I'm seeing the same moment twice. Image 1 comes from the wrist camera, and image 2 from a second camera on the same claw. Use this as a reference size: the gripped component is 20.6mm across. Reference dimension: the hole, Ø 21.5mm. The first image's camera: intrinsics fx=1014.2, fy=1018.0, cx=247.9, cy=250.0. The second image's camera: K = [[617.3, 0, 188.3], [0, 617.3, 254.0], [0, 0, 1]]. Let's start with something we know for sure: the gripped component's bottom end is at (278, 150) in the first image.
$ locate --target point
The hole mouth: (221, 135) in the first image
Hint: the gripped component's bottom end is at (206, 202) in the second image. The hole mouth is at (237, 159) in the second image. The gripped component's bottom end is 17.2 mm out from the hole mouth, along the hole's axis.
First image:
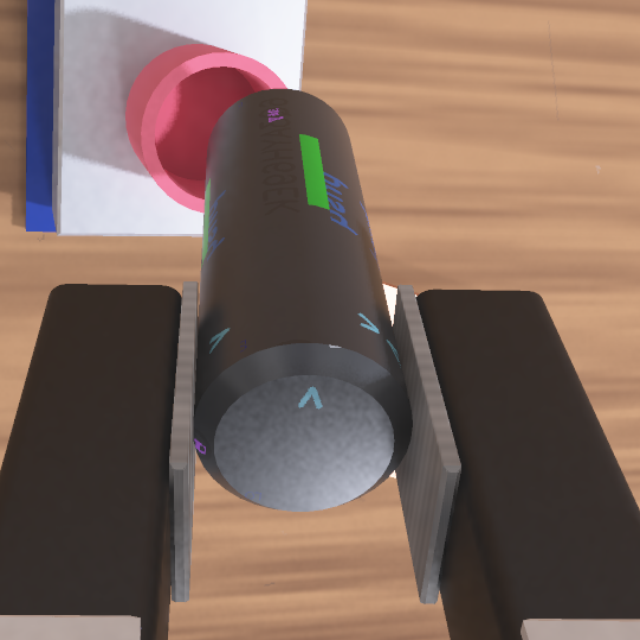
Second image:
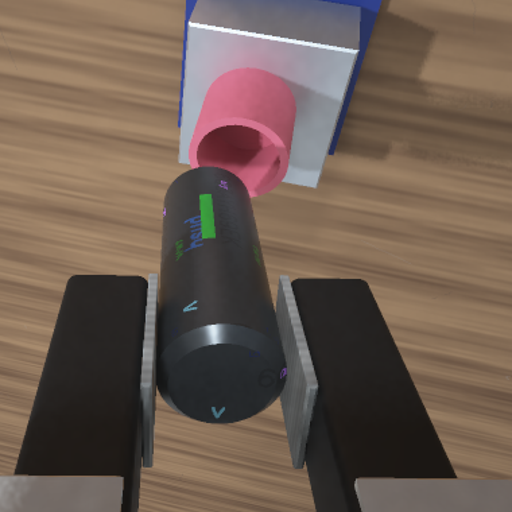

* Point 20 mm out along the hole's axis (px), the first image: (249, 155)
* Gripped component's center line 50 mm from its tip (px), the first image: (296, 364)
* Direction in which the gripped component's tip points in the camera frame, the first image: [-0.01, -0.52, 0.85]
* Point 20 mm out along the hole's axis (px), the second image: (225, 213)
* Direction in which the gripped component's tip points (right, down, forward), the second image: [-0.01, -0.52, 0.85]
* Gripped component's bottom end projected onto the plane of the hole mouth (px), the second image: (218, 157)
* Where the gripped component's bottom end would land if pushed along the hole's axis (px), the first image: (251, 133)

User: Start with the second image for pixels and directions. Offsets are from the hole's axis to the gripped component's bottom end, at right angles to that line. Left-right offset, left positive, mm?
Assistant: 4.8 mm

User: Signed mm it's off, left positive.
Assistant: 4.8 mm

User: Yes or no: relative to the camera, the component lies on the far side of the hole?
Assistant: Yes

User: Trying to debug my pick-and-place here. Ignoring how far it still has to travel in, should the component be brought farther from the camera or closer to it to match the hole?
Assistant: Closer

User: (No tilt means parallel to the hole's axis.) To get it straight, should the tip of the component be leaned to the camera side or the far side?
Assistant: Lean it 18.3° to the camera side.

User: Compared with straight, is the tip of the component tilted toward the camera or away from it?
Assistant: The tip is tilted 18.3° away from the camera.
